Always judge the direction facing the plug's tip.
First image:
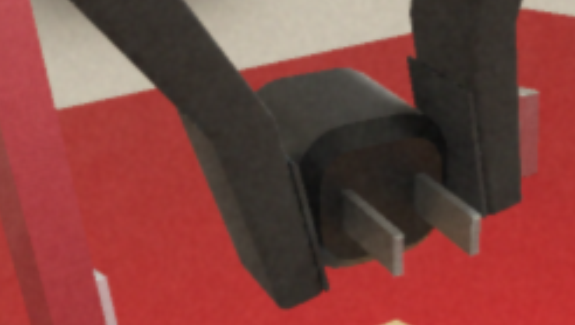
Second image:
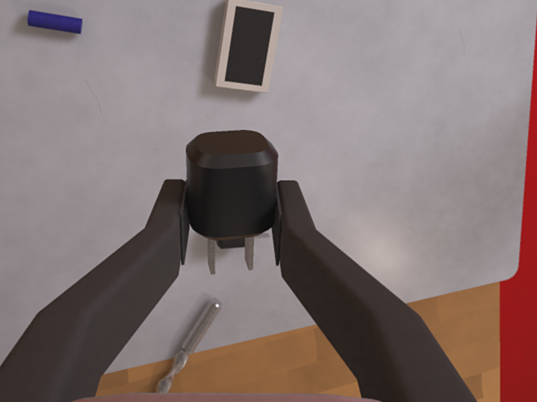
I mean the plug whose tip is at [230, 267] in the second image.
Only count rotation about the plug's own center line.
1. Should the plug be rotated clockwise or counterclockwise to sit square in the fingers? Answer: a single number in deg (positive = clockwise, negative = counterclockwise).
-11
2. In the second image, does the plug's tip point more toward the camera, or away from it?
away
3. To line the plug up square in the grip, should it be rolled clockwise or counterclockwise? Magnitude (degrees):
11° counterclockwise
